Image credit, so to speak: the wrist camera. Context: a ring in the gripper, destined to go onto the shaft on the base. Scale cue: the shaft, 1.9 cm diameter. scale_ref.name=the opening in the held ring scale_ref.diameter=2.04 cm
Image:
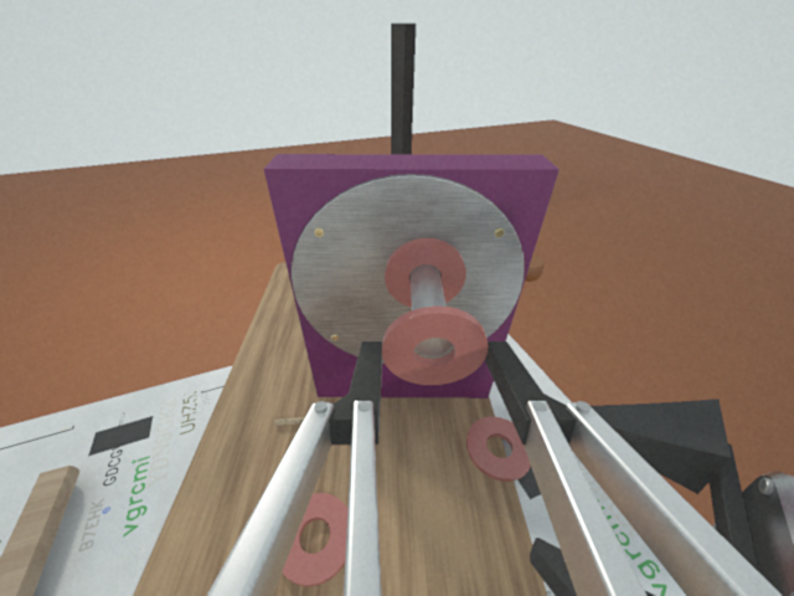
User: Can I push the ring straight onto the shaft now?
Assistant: Yes. It's lined up and straight, so push it straight on.
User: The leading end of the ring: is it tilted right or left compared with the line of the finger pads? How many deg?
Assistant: Can't tell exactly from this view: somewhere between 16° left and 13° right. I'd look again from closer, or from another side.
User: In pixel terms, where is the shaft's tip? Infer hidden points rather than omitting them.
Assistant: x=433, y=342
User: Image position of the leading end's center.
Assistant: x=433, y=344
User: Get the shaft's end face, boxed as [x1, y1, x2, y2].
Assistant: [414, 329, 452, 355]
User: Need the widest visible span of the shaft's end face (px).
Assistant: 38
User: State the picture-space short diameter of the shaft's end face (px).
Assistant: 26
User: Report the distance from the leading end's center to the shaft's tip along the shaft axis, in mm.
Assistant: 1
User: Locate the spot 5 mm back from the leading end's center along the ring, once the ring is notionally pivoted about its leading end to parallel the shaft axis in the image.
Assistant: x=434, y=352
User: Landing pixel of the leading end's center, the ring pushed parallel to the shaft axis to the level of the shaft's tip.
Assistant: x=433, y=342
